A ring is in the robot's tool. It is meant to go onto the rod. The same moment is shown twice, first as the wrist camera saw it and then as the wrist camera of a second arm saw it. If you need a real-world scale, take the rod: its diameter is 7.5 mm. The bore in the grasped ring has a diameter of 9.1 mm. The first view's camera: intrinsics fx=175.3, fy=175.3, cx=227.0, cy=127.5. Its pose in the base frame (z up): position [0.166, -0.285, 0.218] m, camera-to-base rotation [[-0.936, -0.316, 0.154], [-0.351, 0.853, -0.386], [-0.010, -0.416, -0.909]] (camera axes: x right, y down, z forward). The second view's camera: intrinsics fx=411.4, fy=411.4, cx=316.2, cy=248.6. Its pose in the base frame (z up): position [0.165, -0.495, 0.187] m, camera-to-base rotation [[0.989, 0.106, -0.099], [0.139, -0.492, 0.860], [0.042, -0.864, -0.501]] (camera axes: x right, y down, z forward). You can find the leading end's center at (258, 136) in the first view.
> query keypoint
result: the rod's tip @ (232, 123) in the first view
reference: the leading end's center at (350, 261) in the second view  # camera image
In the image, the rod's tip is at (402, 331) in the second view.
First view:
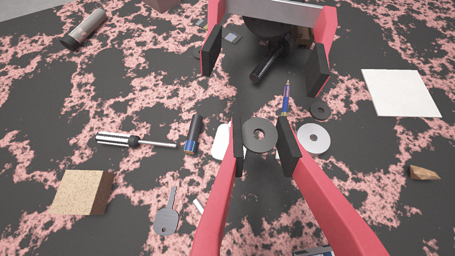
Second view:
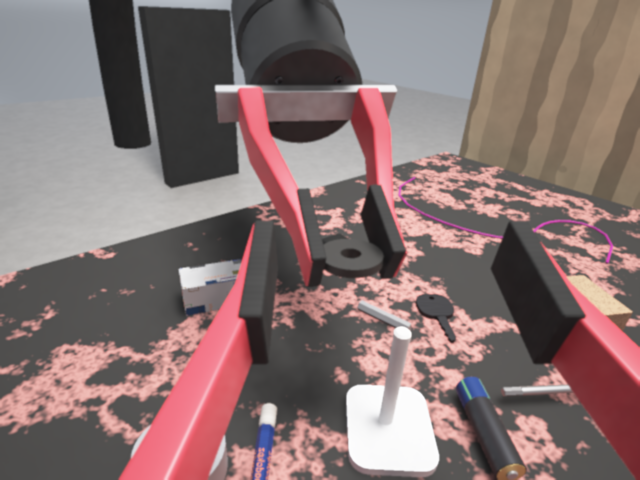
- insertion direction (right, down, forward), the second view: [-0.04, 0.86, 0.50]

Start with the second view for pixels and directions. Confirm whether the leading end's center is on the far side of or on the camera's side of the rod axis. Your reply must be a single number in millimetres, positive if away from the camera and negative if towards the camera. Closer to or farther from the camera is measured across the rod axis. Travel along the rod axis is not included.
12

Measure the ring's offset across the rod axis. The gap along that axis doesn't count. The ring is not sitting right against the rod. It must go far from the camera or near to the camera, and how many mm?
Near to the camera, by 12 mm.

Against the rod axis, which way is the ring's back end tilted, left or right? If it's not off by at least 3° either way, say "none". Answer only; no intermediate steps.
none

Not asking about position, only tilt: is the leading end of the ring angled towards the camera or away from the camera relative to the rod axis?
towards
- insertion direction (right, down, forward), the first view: [0.01, 0.42, 0.91]
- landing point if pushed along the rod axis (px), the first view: (254, 145)
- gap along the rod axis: 24 mm
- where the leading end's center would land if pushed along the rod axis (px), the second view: (346, 304)
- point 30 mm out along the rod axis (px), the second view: (413, 273)
